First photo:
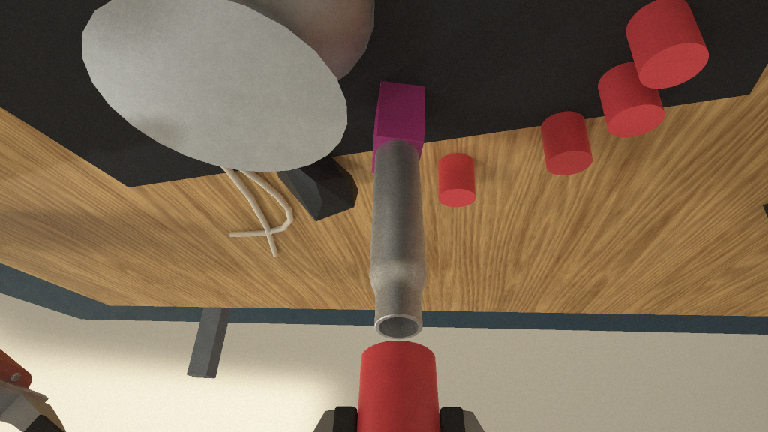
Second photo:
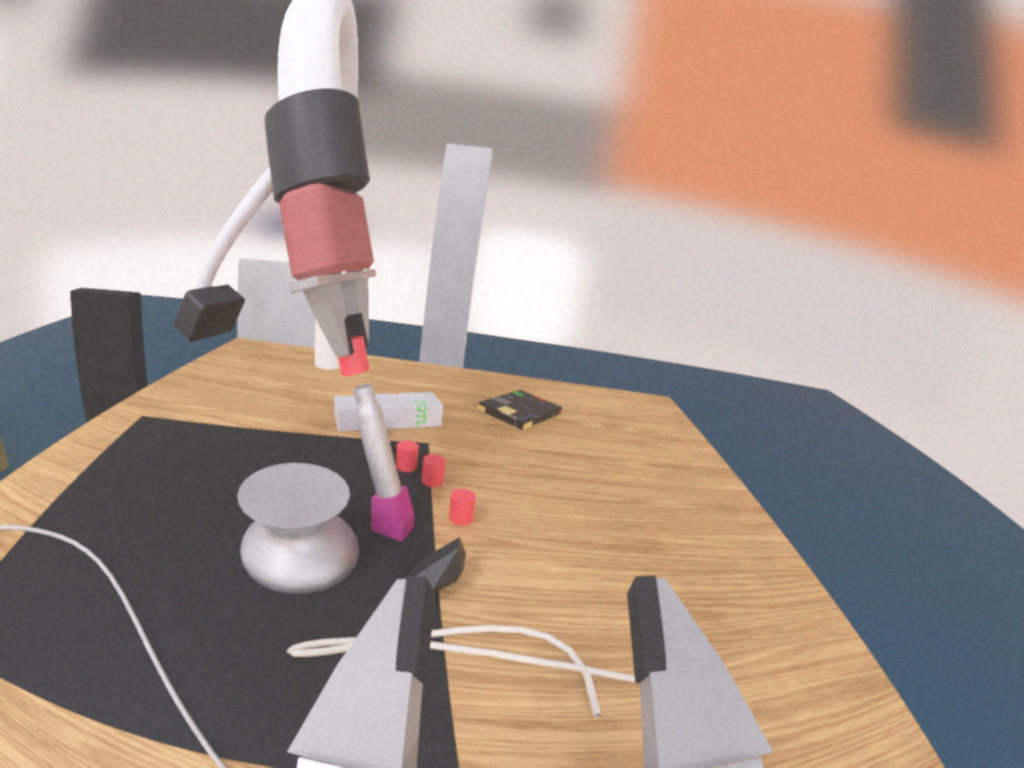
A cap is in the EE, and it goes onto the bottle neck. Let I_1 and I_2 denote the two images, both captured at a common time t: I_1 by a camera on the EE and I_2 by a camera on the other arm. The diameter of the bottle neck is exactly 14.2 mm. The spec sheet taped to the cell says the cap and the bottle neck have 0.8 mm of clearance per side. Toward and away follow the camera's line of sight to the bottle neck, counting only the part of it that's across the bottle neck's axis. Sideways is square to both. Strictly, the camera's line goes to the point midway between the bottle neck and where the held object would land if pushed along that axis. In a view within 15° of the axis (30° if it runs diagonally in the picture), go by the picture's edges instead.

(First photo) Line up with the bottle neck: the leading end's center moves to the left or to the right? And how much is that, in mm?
0.2 mm right
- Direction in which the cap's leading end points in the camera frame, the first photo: [0.02, -0.71, 0.70]
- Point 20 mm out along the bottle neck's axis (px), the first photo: (399, 396)
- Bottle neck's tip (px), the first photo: (398, 327)
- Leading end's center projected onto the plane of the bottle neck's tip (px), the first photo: (397, 322)
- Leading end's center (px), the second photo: (355, 372)
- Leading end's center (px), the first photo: (398, 358)
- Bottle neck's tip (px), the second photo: (362, 386)
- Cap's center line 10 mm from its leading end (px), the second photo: (352, 357)
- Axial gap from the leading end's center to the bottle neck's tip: 10.9 mm
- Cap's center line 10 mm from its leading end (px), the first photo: (398, 395)

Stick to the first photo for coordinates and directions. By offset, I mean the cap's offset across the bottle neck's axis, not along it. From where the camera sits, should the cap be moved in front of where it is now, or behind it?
behind

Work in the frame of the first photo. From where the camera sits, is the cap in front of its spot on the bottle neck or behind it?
in front
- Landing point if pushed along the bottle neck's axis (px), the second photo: (359, 387)
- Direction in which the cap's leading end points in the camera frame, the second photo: [0.14, 0.96, 0.25]
